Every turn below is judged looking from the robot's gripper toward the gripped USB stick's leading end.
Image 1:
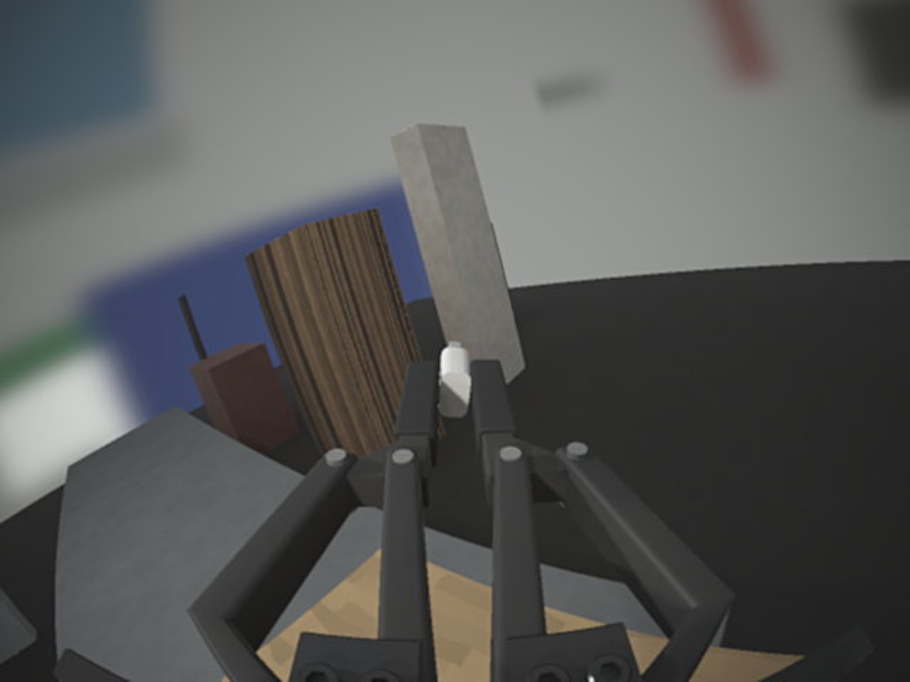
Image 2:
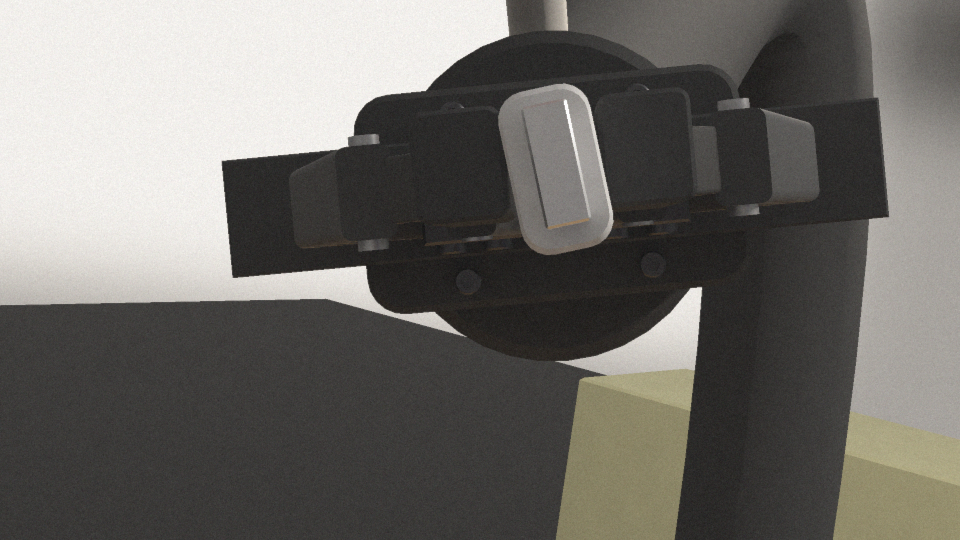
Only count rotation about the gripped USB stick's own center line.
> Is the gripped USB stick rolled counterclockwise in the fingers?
No
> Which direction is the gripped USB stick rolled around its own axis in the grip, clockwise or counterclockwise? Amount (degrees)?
7 degrees clockwise
